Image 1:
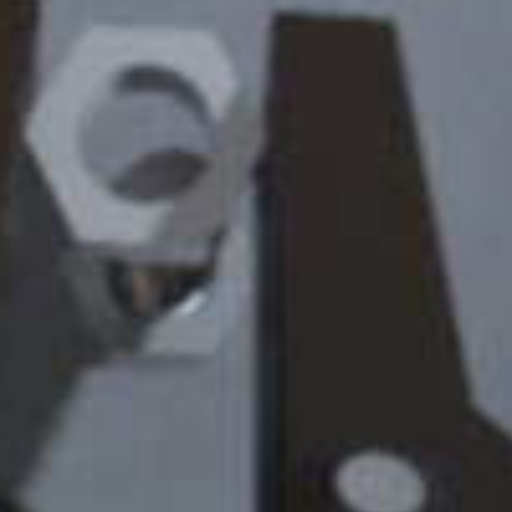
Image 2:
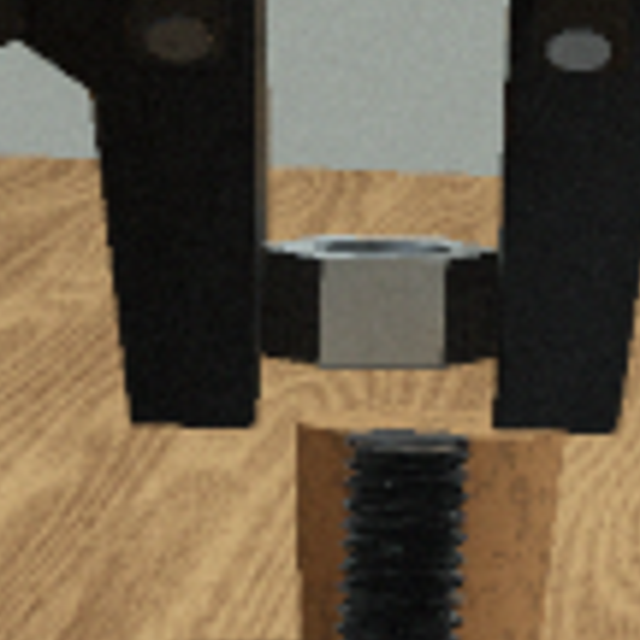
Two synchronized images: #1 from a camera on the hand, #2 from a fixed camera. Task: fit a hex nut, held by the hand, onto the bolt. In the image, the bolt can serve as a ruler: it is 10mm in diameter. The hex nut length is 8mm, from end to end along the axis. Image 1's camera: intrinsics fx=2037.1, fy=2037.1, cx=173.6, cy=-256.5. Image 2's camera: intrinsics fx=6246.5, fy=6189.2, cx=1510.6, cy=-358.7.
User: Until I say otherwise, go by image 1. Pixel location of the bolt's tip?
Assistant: (173, 206)

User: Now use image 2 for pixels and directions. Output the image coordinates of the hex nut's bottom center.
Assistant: (377, 357)

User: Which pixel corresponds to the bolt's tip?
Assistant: (409, 436)

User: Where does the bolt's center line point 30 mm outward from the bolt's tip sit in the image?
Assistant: (431, 48)

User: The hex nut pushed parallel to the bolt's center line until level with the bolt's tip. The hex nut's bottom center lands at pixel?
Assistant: (373, 431)

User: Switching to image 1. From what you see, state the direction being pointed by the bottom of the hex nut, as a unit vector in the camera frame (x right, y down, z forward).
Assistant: [-0.03, 0.39, 0.92]

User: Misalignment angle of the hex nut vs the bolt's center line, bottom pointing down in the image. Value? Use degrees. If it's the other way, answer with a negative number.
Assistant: -2

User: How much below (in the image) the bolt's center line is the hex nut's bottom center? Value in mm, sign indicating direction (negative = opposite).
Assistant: -2.6

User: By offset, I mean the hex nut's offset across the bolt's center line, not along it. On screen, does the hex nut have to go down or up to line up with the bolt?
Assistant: Down

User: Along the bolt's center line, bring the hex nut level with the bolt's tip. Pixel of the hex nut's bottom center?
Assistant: (141, 172)

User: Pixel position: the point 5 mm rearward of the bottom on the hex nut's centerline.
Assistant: (145, 143)

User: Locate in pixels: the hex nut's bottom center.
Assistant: (144, 156)

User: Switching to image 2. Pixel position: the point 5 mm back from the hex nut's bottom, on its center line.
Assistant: (380, 292)

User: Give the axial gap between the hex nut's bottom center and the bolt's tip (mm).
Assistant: 5.8 mm

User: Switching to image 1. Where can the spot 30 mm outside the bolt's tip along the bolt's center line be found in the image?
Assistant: (194, 113)

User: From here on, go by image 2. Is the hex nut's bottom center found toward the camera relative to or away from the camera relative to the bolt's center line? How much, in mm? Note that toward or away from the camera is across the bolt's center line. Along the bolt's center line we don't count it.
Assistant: away, 2.5 mm
